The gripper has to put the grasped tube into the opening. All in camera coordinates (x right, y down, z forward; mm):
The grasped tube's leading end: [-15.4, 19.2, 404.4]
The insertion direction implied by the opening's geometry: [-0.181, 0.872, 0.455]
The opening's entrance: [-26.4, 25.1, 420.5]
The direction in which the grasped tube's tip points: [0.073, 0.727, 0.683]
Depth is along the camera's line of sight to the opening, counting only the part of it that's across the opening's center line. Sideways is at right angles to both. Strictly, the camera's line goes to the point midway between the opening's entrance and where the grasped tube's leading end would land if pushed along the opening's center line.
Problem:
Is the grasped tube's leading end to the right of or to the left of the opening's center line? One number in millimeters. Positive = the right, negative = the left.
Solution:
+9.1
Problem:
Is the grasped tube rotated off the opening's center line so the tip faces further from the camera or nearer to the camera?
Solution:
Further
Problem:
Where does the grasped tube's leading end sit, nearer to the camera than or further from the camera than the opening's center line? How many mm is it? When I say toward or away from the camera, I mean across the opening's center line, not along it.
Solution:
Nearer, 11.2 mm
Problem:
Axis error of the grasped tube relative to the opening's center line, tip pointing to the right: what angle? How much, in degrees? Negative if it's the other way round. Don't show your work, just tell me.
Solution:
+13
